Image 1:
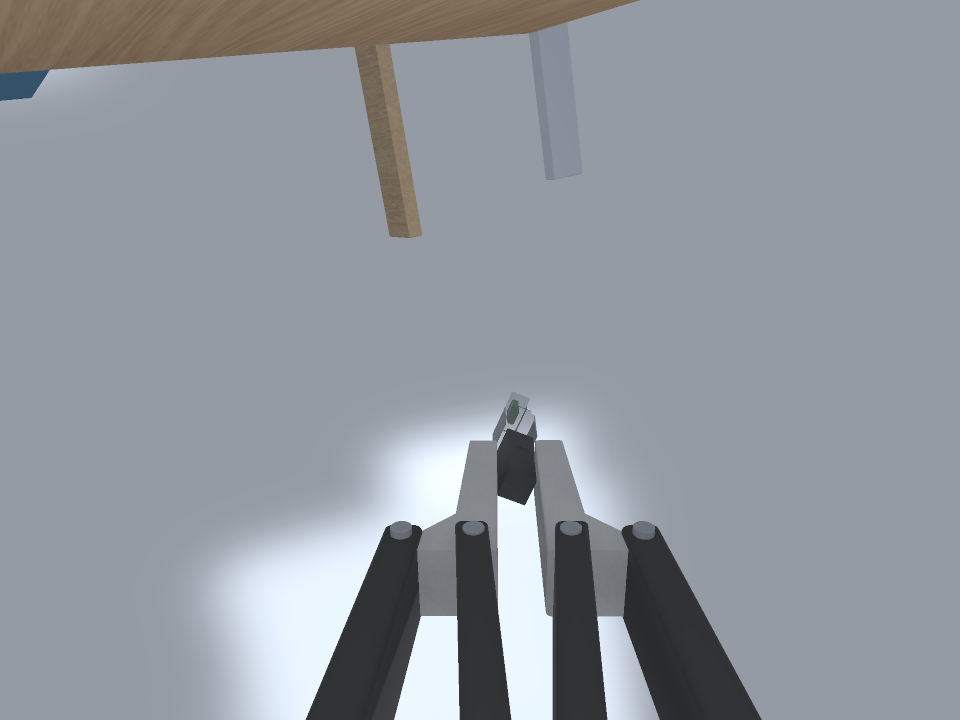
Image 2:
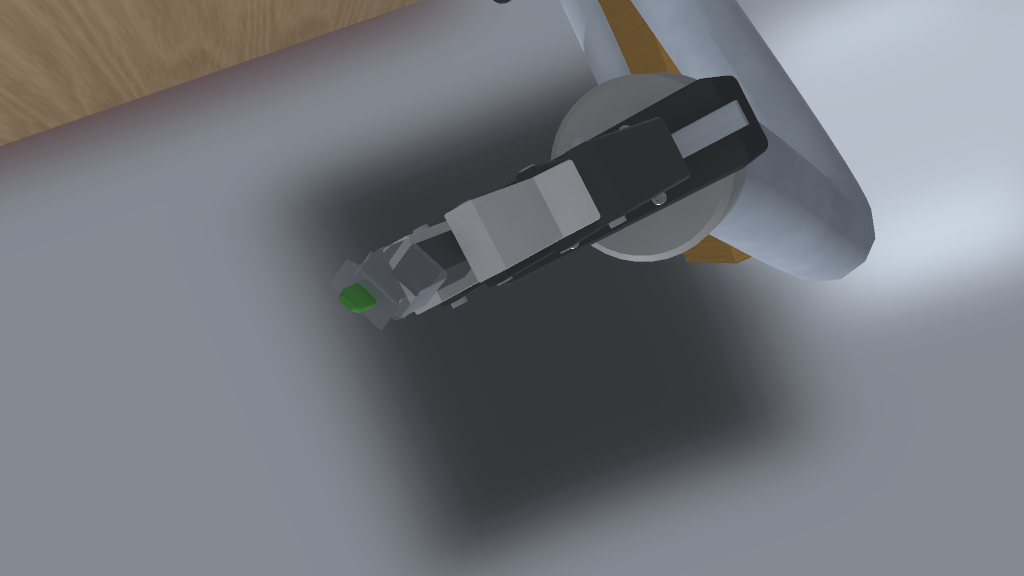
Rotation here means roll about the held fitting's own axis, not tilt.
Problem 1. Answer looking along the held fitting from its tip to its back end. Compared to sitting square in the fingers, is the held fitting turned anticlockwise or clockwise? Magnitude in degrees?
22.8° anticlockwise
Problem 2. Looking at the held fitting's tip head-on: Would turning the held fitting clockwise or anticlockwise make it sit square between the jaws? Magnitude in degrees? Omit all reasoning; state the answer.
22.8° clockwise
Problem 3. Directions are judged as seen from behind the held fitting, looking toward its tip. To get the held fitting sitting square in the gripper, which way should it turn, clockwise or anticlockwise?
Anticlockwise
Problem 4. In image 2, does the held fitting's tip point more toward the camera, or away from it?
Toward
